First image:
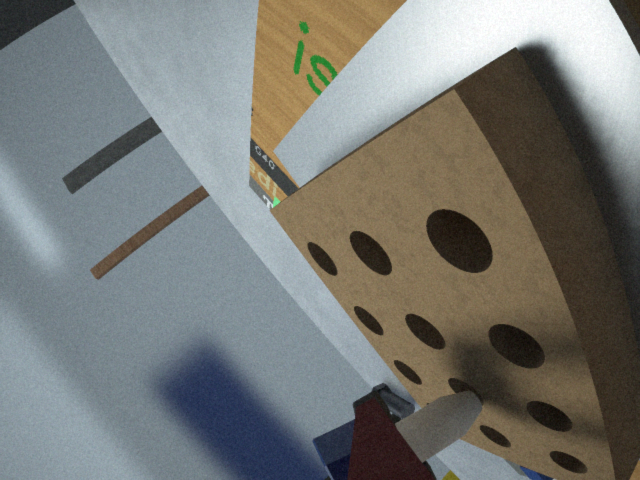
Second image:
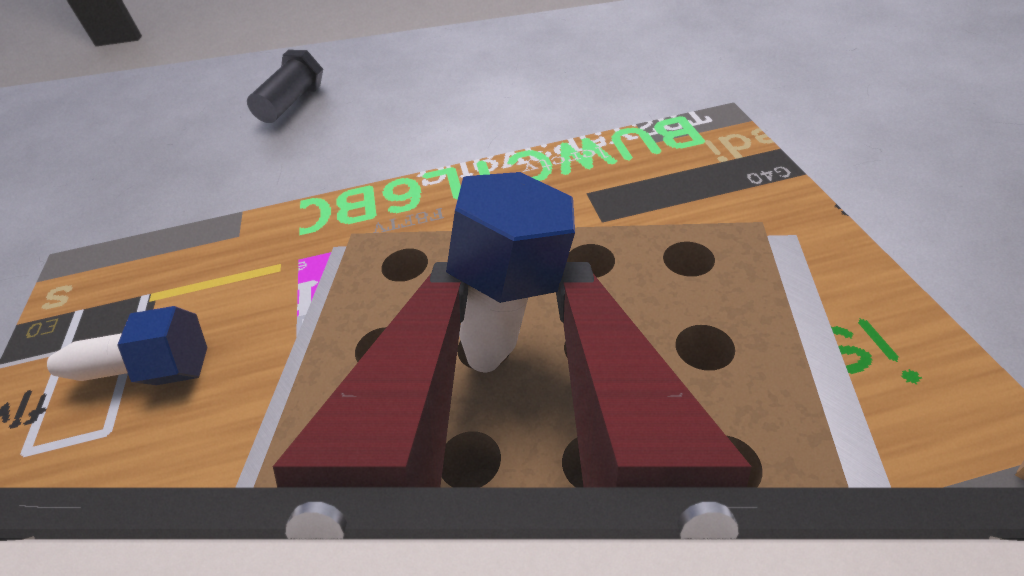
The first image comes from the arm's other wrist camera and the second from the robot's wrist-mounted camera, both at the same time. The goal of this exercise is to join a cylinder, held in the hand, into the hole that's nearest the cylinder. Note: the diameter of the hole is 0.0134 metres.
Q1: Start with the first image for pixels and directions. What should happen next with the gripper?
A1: Swing the cylinder's tail end 18° right and 5° to the far side, pivoting on its tip. Move the cylinder 3.7 mm left and 4.2 mm to the far side. Then guide it straight in.
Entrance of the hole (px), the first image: [465, 392]
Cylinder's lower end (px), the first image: [474, 401]
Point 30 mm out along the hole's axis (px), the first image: [397, 470]
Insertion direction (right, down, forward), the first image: [0.72, -0.59, 0.38]
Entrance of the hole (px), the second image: [484, 347]
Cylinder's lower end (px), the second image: [483, 360]
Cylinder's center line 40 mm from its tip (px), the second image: [514, 217]
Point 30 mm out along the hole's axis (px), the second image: [464, 259]
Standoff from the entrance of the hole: 2.2 mm
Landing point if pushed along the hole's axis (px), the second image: [484, 366]
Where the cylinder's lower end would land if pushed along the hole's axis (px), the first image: [478, 395]
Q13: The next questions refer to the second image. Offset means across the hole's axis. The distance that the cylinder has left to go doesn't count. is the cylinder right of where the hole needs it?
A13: no
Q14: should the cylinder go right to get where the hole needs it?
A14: yes
